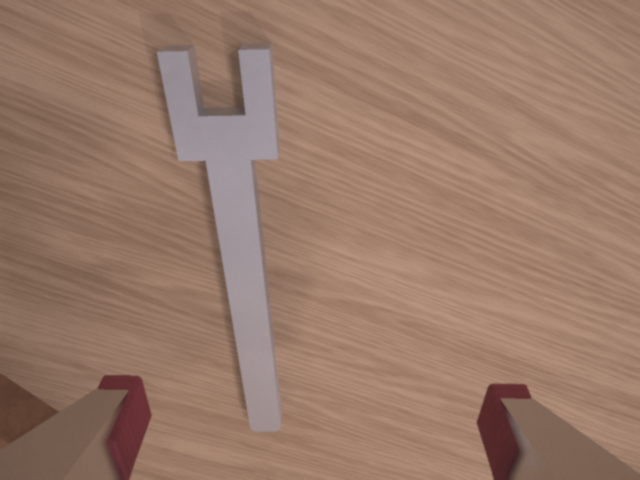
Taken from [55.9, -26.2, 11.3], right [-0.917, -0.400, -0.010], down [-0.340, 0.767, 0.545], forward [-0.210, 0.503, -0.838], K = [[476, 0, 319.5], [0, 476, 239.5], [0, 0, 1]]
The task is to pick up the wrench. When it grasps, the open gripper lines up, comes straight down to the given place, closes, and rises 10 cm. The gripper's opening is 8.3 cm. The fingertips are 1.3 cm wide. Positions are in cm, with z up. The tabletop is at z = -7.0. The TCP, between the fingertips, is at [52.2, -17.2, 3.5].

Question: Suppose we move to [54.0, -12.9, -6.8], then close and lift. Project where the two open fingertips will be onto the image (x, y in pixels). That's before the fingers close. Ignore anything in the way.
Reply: [159, 259] and [337, 263]

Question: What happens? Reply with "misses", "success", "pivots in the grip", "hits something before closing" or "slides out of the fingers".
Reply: success

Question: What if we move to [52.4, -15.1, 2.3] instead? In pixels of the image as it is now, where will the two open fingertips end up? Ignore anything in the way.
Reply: [139, 401] and [423, 407]

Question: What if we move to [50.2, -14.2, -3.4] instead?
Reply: [233, 314] and [435, 319]
